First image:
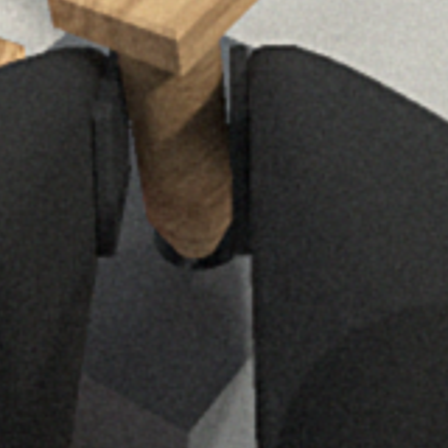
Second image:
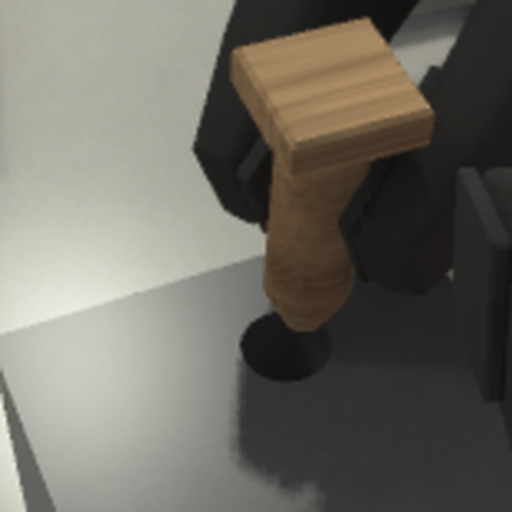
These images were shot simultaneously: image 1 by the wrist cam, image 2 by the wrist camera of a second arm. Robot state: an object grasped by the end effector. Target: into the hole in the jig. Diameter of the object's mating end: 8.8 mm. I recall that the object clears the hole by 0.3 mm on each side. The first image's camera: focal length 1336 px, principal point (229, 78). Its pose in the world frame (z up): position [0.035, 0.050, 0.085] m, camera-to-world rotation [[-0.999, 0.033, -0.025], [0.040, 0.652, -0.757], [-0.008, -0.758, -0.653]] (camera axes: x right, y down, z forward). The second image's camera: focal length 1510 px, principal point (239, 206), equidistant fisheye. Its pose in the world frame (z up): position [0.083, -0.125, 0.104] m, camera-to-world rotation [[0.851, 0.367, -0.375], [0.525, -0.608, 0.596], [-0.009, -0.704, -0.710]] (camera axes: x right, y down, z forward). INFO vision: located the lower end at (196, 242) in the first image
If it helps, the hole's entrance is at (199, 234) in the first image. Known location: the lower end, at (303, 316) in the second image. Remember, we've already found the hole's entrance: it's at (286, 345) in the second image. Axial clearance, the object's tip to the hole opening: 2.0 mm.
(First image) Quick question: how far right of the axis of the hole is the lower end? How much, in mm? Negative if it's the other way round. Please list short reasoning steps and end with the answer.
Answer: Lower end at (196, 242), hole at (199, 234)
Gap along the axis ≈ 2.0 mm
Pushed straight in, it lands at (196, 255)
Its miss has a component of 3.2 px left
Scale that way ≈ 10.13 px/mm
Offset = 3.2 / 10.13 = 0.3 mm
So: -0.3
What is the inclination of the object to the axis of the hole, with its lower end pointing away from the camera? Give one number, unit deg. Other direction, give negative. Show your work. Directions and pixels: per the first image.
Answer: Lower end at (196, 242)
20 mm back along its center line: (174, 86)
If it were straight, that would be at (190, 86)
The difference has a component of 1.5 px away from the camera
At about 7.53 px/mm, that's 1.5 / 7.53 = 0.2 mm
Its rear end leans asin(0.2 / 20) = 1° that way, so its lower end points towards the camera
So: -1
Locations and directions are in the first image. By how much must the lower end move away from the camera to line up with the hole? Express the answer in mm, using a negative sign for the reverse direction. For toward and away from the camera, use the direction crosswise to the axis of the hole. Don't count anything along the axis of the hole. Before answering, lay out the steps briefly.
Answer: The first image: lower end at (196, 242), hole at (199, 234)
The second image: lower end at (303, 316), hole at (286, 345)
Let g be the gap along the axis, d the offset away from the first image's camera, and s the offset to the right in the first image
s ≈ -0.3 mm
In the first image it looks -0.7 mm out along the axis: 0.68 g + 0.74 d = -0.7
In the second image it looks 3.0 mm out along the axis: 0.64 g - 0.67 d + 0.38 s = 3.0
Solving: g = 2.0 mm, d = -2.8 mm
So: 2.8
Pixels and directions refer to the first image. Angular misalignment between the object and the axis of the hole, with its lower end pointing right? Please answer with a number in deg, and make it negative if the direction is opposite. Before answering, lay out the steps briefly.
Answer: Lower end at (196, 242)
20 mm back along its center line: (174, 86)
If it were straight, that would be at (190, 86)
The difference has a component of 16.3 px left
At about 11.47 px/mm, that's 16.3 / 11.47 = 1.4 mm
Its rear end leans asin(1.4 / 20) = 4° that way, so its lower end points right
So: 4
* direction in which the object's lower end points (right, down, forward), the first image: [0.08, 0.76, 0.65]
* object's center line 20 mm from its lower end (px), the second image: (320, 180)
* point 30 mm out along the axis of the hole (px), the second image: (290, 124)
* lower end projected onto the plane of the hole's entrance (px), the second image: (302, 328)
